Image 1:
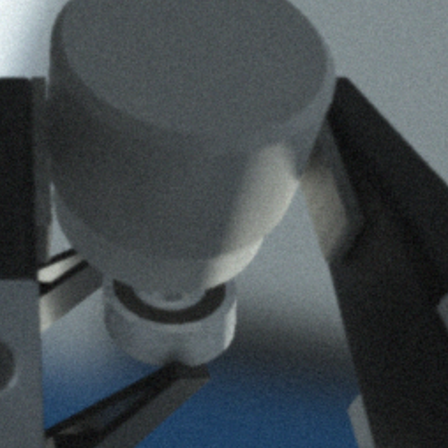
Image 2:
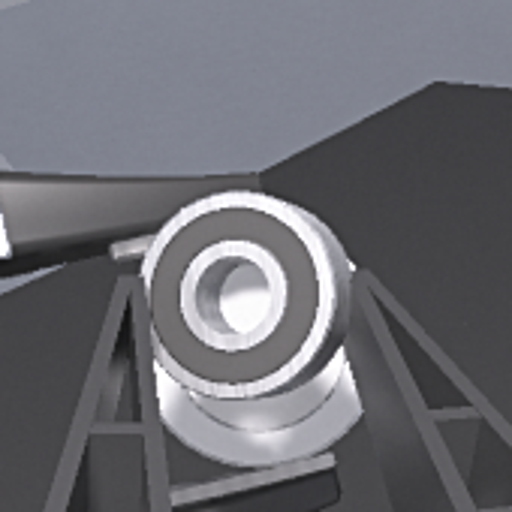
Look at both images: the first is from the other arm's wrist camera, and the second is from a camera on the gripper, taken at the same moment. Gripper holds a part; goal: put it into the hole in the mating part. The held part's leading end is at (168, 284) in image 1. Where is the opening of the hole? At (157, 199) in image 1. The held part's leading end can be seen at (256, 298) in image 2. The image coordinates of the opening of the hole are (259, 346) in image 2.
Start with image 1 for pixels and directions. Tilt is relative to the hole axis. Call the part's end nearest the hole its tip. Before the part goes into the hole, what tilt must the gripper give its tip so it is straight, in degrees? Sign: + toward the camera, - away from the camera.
+15°
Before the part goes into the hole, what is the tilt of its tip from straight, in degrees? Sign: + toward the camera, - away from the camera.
-15°
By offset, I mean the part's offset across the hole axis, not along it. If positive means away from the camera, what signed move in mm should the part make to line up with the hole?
-3 mm
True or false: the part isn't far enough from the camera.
False
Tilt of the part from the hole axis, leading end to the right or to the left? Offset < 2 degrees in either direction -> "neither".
left
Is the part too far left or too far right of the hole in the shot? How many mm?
Right, 4 mm
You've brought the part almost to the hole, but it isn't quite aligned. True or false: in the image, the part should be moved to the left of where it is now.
True
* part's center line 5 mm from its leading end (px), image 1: (168, 307)
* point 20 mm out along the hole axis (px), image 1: (141, 276)
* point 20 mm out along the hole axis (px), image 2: (258, 346)
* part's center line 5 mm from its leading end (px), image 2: (240, 296)
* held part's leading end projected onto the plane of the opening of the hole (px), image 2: (258, 305)
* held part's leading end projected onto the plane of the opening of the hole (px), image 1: (191, 193)
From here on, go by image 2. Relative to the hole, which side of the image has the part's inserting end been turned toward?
Right
